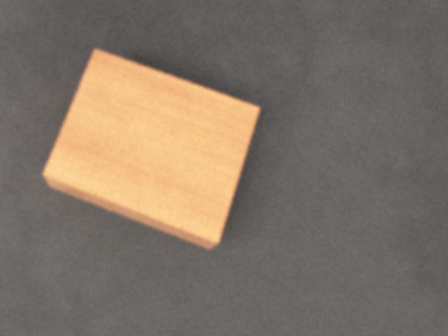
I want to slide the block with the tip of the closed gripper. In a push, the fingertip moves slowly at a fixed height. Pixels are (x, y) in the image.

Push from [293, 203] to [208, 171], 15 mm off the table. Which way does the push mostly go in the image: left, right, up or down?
left

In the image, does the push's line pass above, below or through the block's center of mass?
Through it

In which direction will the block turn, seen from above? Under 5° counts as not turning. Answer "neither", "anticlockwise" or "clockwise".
neither
